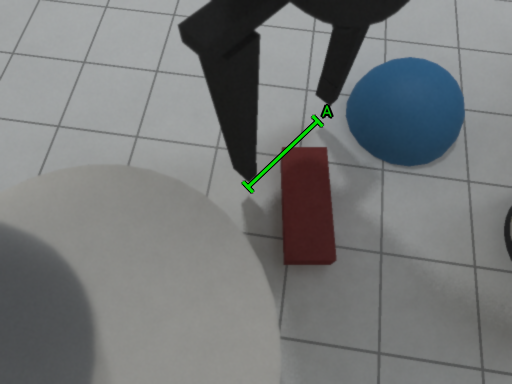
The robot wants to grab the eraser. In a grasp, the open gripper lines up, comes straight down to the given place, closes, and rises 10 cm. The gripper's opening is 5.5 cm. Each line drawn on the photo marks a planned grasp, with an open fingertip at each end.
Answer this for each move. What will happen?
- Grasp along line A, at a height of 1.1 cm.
It slips out as the fingers close.
